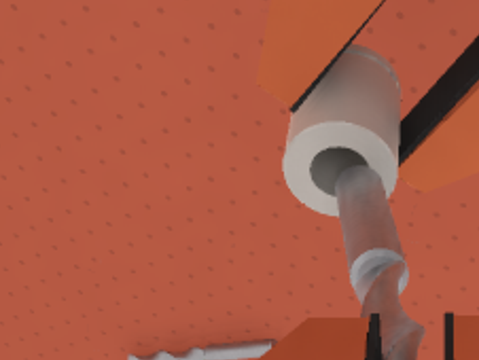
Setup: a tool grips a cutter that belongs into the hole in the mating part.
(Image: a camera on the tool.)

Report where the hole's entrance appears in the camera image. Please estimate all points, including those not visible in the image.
[340, 172]
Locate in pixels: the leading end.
[359, 187]
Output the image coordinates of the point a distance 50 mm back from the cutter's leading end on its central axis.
[386, 305]
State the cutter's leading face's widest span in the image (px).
39 px
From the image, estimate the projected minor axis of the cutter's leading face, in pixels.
37 px
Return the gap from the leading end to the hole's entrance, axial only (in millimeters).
1.2 mm
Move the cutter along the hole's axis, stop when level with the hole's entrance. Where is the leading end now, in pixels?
[359, 183]
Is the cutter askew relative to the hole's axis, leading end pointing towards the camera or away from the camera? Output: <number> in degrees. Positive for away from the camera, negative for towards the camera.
18
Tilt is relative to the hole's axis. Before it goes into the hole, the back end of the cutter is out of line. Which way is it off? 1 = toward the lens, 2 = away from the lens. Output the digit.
1
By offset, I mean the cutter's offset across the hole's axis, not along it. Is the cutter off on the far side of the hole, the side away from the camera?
Yes
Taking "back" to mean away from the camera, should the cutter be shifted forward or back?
forward
